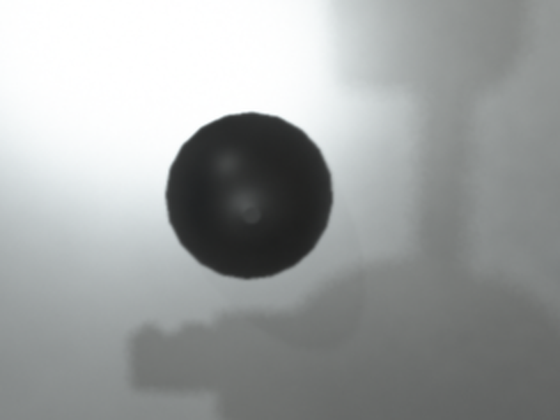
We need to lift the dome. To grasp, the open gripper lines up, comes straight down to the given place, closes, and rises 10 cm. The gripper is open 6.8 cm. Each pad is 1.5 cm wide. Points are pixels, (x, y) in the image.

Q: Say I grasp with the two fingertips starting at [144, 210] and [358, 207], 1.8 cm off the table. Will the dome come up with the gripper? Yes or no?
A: No
